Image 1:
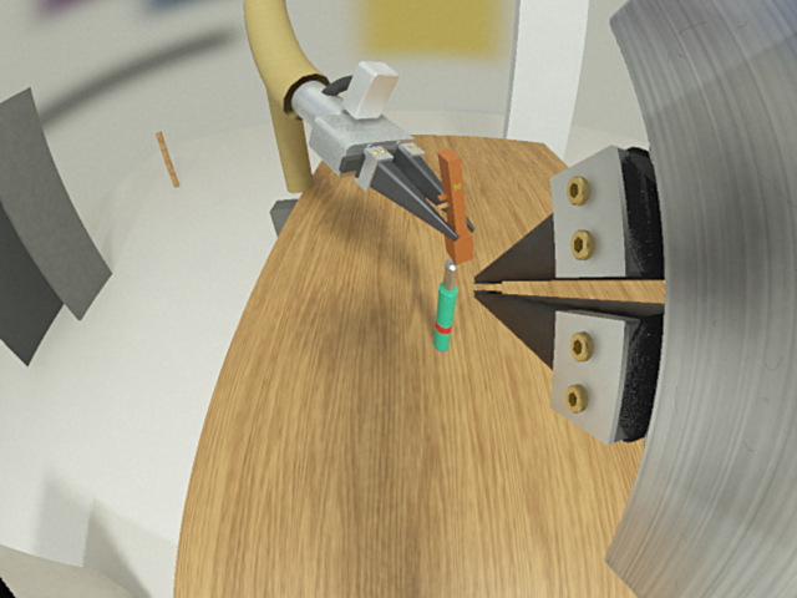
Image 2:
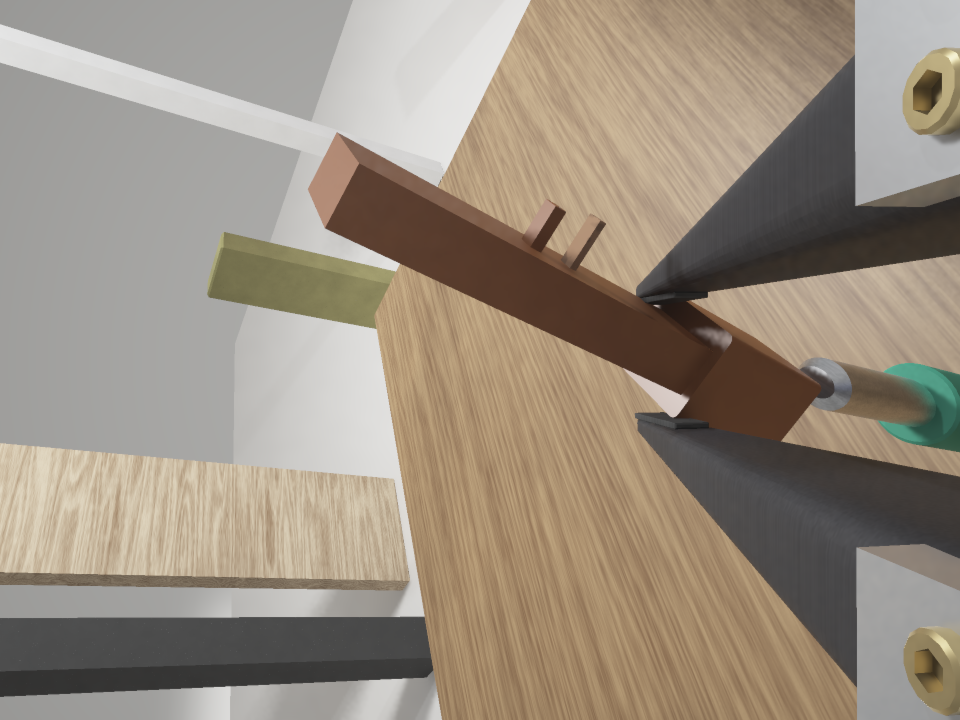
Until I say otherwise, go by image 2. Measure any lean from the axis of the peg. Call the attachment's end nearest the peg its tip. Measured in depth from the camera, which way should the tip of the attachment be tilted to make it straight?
Toward the camera

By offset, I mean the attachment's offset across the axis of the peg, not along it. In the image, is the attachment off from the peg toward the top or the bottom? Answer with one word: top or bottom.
bottom

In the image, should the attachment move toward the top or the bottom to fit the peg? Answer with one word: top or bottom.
top

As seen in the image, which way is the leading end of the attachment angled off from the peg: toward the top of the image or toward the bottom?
bottom

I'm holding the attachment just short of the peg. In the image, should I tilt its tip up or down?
Up

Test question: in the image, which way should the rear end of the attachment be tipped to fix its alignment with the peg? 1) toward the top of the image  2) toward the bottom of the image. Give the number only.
2

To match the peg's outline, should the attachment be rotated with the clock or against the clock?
against

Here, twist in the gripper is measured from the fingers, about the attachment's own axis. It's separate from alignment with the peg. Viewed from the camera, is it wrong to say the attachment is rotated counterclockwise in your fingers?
Yes

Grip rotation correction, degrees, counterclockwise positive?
+30°

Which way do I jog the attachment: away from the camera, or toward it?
toward

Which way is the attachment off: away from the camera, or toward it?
away
